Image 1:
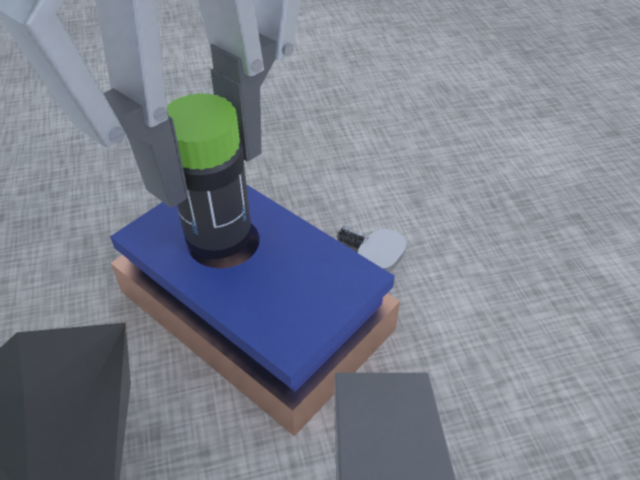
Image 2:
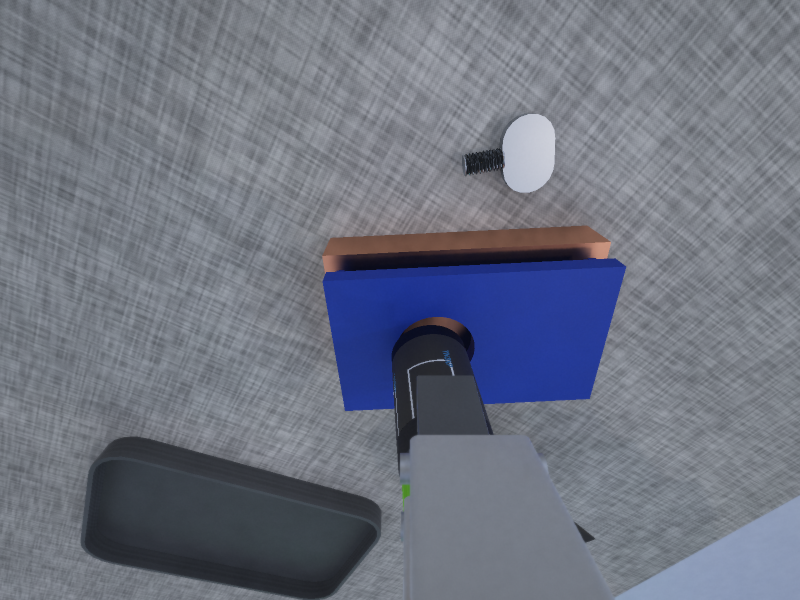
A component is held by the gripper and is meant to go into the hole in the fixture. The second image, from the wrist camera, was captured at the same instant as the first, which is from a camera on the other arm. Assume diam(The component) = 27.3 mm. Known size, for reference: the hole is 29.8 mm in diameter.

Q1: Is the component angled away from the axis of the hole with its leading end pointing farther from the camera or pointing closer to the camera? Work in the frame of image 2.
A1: closer
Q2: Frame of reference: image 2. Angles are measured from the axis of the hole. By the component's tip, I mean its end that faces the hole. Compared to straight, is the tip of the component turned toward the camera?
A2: Yes
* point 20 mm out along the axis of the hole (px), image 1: [217, 205]
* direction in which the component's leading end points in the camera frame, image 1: [-0.01, 0.64, 0.77]
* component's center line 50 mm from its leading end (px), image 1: [202, 144]
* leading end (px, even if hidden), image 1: [219, 236]
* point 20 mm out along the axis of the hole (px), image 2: [440, 386]
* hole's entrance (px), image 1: [223, 241]
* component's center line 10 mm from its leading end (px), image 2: [431, 369]
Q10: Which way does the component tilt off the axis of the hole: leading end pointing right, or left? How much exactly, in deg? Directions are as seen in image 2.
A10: left, 2°
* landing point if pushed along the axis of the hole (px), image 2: [427, 350]
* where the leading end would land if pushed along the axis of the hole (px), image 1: [219, 237]
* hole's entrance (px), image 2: [435, 350]
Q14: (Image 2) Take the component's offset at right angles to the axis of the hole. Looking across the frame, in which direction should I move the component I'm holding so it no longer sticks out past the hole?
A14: To the right.
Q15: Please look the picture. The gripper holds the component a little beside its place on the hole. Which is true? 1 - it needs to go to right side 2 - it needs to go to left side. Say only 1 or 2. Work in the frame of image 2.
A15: 1
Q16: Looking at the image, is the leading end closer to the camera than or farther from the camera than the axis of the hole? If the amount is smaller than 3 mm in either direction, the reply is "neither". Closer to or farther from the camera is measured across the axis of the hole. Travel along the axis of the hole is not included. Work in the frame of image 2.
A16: neither
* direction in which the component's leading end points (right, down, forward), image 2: [-0.08, -0.53, 0.84]
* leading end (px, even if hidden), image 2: [427, 351]
